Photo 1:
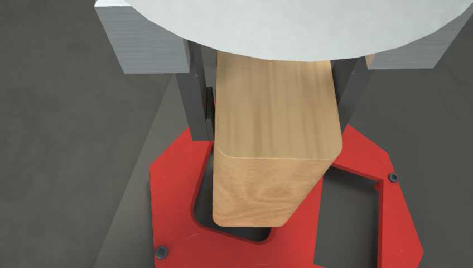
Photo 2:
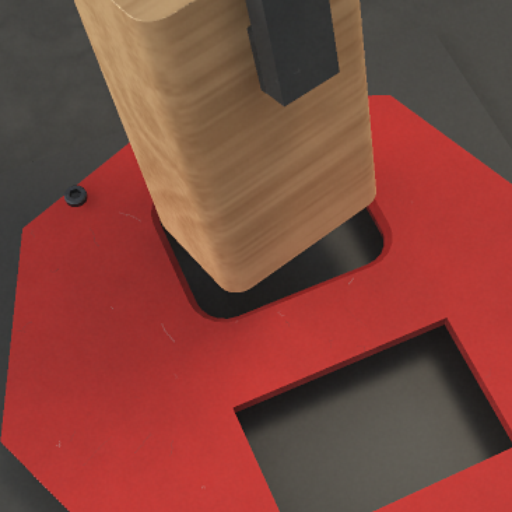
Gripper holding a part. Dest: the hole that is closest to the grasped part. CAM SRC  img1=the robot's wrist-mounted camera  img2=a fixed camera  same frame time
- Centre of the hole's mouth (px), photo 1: (242, 183)
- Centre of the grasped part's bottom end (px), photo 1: (249, 178)
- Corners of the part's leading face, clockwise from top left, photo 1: (213, 134), (281, 135), (288, 227), (212, 226)
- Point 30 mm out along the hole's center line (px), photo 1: (258, 161)
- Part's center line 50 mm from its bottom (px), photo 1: (262, 133)
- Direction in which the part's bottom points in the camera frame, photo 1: [-0.07, 0.45, 0.89]
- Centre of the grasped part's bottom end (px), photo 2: (268, 204)
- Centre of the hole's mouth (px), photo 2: (271, 223)
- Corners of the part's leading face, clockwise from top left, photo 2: (153, 215), (298, 119), (385, 193), (233, 300)
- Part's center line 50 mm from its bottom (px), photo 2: (232, 56)
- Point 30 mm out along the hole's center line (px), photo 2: (268, 158)
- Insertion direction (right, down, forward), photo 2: [-0.03, 0.43, 0.90]
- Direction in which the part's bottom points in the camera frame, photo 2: [0.10, 0.53, 0.84]
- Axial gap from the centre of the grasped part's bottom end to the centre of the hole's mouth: 11.5 mm
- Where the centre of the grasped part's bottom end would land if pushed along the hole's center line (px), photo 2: (269, 227)
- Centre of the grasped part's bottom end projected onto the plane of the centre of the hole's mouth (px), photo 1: (243, 186)
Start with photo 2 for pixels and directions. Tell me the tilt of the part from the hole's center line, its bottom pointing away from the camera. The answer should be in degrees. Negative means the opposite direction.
-7
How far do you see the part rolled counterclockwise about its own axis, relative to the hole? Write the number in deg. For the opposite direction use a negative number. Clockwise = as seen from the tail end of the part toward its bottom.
14
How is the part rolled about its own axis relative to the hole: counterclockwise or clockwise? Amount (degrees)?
Counterclockwise, 14 degrees
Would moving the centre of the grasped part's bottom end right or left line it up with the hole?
Right
